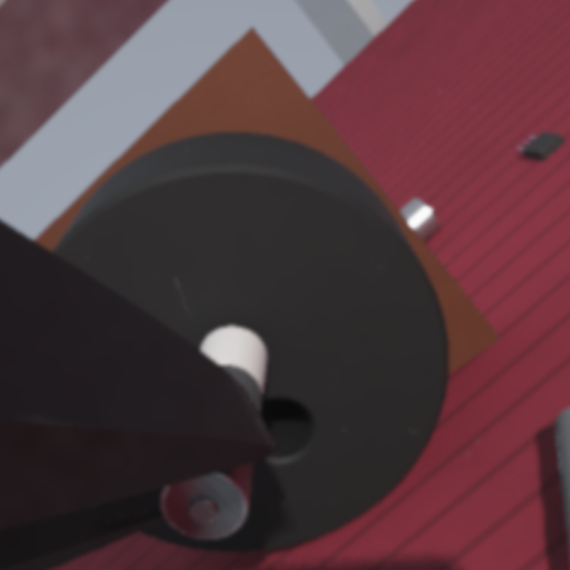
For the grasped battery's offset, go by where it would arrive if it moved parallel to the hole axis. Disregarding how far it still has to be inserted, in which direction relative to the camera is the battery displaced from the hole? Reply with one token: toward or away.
toward
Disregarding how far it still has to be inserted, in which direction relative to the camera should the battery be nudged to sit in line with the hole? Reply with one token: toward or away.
away
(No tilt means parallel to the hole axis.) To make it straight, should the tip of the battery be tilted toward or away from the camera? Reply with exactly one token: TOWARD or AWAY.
AWAY
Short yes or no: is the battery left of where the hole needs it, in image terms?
Yes
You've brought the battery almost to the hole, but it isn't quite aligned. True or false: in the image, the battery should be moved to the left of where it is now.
False
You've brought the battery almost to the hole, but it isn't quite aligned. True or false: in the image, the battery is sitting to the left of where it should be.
True
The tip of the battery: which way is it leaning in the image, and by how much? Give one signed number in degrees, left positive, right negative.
-5°
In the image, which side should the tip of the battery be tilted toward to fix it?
Left
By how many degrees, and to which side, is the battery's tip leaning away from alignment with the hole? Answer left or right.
5 degrees, right
